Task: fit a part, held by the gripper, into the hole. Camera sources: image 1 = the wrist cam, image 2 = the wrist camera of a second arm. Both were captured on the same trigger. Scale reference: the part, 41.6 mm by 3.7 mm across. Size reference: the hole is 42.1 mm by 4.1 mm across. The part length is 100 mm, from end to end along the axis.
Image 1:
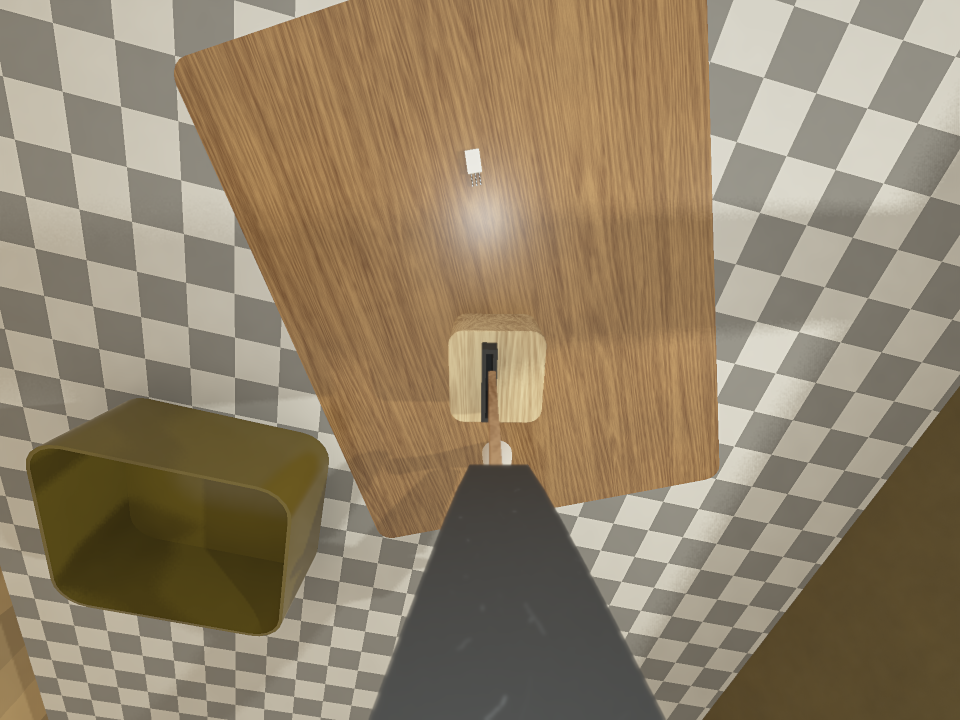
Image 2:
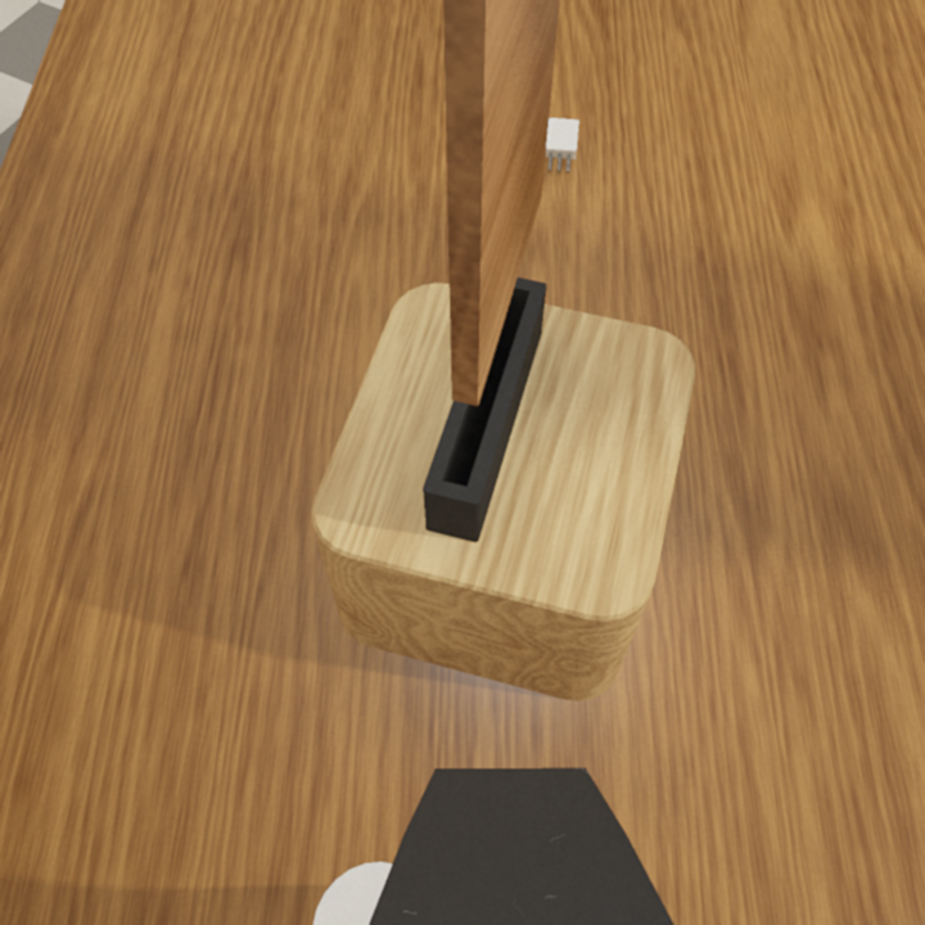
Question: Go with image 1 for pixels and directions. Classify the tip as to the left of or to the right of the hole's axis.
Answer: Right
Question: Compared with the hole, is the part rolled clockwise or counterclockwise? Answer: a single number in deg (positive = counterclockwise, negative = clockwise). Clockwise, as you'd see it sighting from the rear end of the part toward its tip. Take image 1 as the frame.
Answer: 1
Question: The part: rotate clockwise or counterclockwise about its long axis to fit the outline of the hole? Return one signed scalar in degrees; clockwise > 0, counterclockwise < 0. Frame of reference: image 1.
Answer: 1
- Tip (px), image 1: [492, 407]
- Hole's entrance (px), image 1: [489, 387]
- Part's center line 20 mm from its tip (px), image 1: [492, 426]
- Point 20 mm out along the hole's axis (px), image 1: [489, 403]
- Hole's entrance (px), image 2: [488, 380]
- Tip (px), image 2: [500, 291]
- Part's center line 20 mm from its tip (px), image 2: [504, 189]
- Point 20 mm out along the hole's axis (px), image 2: [491, 302]
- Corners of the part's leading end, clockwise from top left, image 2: [519, 192], [542, 196], [477, 406], [451, 401]
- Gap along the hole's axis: 23 mm
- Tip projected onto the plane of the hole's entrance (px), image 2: [495, 384]
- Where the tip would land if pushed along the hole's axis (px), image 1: [491, 388]
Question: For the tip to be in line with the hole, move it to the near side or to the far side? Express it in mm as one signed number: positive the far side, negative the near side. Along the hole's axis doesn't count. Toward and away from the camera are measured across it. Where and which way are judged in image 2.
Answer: 1
